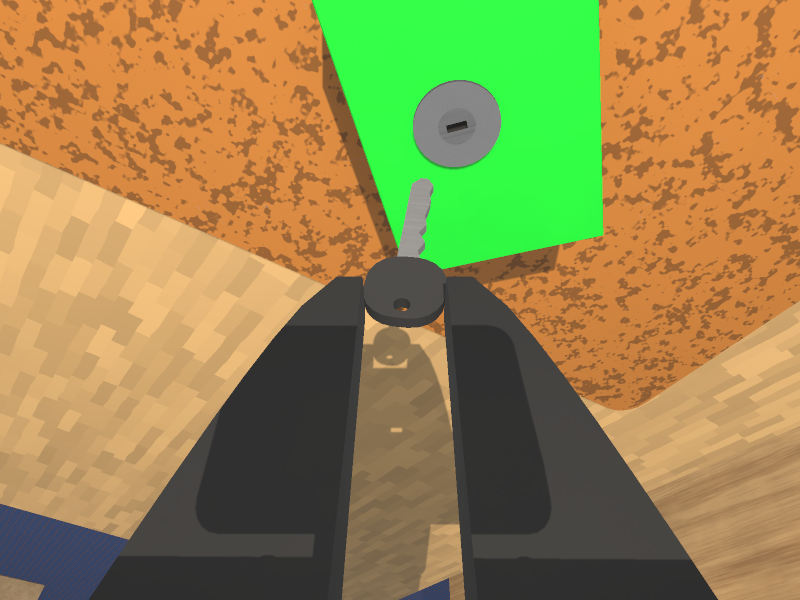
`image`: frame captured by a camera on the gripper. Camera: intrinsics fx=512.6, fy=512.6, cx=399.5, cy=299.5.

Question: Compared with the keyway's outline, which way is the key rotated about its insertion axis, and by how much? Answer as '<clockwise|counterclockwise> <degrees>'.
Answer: clockwise 15

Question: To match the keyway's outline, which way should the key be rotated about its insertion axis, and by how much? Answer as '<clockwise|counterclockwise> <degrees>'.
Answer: counterclockwise 15

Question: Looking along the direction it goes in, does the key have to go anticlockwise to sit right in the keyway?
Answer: Yes

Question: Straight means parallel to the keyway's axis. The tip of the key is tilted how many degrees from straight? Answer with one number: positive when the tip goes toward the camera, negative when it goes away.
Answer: +7°

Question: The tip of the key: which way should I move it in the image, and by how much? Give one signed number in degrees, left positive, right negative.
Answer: 9°

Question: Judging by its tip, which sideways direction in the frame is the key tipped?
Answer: Right

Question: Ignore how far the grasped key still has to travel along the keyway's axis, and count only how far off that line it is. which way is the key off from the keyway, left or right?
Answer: left

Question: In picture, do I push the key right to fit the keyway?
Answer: Yes

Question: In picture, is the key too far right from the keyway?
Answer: No

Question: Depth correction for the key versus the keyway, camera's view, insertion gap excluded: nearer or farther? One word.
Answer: nearer

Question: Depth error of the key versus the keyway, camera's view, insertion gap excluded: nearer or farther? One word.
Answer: farther
